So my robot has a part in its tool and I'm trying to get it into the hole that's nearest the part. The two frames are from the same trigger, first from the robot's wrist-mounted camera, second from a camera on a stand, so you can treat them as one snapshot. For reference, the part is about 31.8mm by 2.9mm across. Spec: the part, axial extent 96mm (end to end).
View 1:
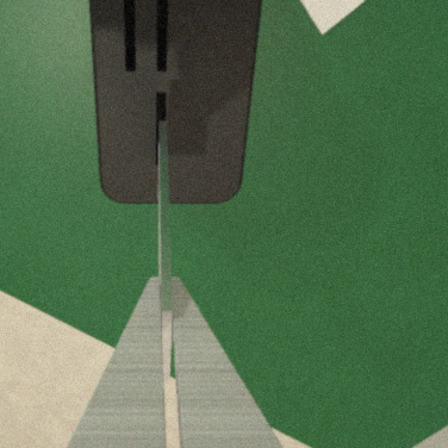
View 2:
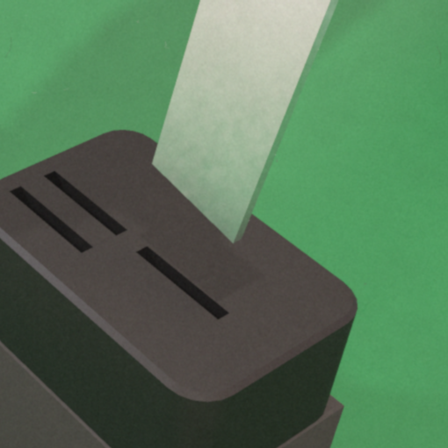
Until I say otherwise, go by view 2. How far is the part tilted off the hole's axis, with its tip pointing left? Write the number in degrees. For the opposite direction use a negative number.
7

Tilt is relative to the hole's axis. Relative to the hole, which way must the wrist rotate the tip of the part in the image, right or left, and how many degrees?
Right, 7 degrees

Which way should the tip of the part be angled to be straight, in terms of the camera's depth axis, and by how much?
Toward the camera, 6°

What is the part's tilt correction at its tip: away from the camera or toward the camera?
The tip needs 6° toward the camera.
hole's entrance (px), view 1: [160, 130]
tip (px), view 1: [162, 156]
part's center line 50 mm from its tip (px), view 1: [163, 240]
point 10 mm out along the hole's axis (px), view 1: [161, 139]
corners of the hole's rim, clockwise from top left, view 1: [156, 92], [166, 92], [165, 165], [155, 165]
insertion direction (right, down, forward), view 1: [0.00, -0.60, 0.80]
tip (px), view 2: [195, 201]
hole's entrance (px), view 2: [181, 281]
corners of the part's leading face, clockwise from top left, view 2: [151, 164], [160, 160], [241, 239], [232, 243]
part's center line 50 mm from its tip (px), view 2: [248, 48]
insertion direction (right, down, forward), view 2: [-0.07, 0.70, 0.71]
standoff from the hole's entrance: 28 mm
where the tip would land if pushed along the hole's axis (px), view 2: [181, 281]
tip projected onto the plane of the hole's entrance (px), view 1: [160, 130]
